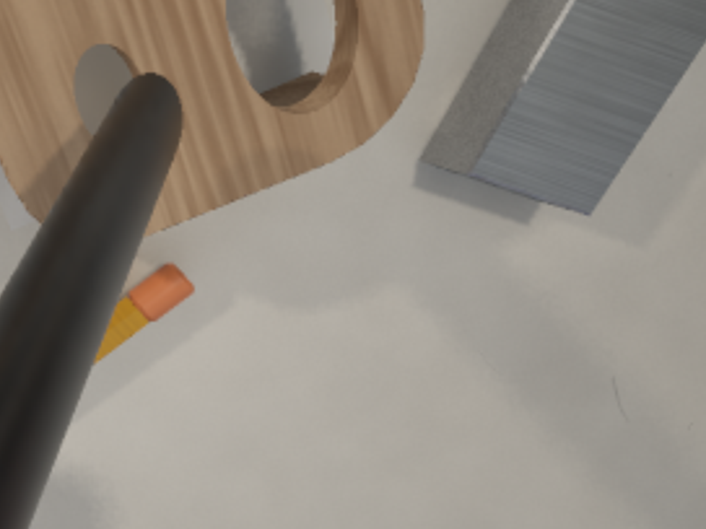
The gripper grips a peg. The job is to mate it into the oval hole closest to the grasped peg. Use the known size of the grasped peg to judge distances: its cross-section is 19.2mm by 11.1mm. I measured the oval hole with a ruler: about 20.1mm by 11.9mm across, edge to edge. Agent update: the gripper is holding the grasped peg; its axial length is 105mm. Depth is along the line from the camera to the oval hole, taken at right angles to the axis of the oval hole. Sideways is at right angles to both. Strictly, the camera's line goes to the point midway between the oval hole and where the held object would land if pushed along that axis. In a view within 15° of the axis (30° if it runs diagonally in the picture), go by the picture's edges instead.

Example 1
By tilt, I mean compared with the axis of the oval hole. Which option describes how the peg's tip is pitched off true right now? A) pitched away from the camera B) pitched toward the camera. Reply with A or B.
A

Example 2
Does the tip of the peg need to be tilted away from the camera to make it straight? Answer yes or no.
no

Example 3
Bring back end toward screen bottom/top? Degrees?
Toward screen top, 25.6°

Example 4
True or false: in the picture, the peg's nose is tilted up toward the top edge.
True

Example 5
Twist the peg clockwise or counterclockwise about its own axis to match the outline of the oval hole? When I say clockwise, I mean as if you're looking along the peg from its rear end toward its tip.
counterclockwise

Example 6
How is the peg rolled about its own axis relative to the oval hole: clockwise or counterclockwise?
clockwise

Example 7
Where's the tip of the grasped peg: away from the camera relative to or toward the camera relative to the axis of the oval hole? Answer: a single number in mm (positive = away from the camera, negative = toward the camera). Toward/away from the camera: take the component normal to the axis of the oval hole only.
+1.7

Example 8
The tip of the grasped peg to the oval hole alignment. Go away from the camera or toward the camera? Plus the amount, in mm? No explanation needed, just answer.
toward, 1.7 mm

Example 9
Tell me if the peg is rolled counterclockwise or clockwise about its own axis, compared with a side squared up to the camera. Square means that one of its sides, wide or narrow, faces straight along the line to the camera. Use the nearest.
counterclockwise

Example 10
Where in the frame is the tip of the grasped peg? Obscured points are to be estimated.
(143, 130)

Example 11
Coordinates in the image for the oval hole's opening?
(111, 98)

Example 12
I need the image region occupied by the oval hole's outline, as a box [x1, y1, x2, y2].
[73, 43, 149, 151]

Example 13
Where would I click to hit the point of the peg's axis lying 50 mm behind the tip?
(51, 320)

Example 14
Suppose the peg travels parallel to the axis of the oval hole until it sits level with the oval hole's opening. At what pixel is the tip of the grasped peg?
(113, 111)

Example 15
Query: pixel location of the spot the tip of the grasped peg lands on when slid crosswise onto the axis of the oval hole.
(141, 116)
